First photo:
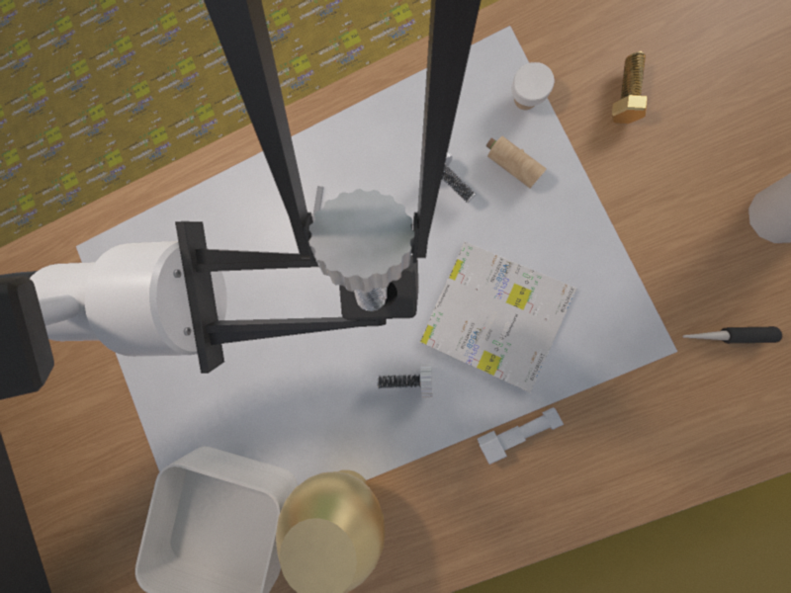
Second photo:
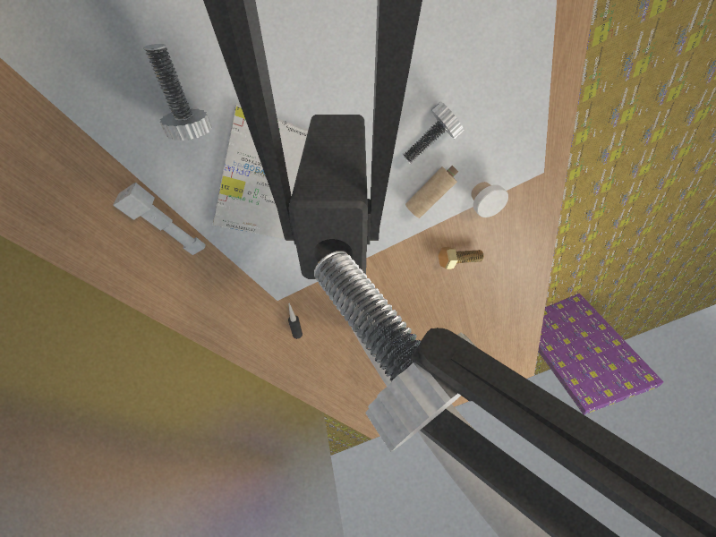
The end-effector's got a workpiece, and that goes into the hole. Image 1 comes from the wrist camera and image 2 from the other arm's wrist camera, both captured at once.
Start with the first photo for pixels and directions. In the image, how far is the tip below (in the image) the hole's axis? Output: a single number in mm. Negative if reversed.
0
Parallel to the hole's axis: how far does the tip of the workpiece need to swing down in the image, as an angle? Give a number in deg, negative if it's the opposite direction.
-35
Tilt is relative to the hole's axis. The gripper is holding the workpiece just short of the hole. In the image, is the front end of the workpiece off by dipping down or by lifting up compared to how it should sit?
down
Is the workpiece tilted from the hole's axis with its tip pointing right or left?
left
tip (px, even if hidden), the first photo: (371, 297)
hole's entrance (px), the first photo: (382, 293)
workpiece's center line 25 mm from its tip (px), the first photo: (368, 276)
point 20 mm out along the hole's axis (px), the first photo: (378, 300)
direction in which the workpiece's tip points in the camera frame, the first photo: [-0.01, 0.39, 0.92]
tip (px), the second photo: (330, 265)
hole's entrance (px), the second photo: (333, 253)
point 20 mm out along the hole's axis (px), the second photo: (330, 290)
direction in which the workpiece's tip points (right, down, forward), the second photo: [-0.56, -0.67, 0.48]
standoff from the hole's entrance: 11 mm
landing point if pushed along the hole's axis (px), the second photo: (332, 245)
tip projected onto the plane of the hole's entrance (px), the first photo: (374, 293)
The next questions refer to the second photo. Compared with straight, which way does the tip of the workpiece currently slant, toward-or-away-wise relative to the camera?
Toward the camera
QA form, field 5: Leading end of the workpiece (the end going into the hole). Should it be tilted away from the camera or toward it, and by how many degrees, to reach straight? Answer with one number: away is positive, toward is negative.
3°
